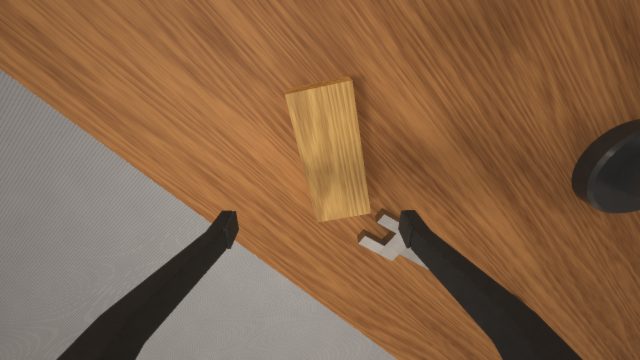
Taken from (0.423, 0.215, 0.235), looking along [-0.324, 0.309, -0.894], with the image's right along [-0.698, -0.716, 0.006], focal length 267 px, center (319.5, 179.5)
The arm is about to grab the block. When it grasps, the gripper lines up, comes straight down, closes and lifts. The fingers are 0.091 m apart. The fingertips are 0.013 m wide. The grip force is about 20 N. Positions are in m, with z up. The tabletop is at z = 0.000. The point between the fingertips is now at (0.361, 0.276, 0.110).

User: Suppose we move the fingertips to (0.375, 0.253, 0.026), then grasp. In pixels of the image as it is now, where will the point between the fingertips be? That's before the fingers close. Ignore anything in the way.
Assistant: (326, 130)

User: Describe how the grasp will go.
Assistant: It's held firmly, and lifts cleanly.

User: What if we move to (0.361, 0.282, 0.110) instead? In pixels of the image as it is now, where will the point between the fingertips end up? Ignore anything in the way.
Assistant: (311, 225)

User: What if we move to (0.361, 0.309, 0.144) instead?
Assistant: (270, 299)

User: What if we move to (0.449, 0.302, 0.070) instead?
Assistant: (189, 121)

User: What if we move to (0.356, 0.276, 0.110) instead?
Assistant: (324, 224)

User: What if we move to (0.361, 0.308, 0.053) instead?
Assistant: (289, 201)

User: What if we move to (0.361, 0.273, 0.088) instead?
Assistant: (322, 196)

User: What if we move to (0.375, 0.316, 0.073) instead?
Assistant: (264, 210)

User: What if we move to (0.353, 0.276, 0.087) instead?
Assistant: (327, 206)
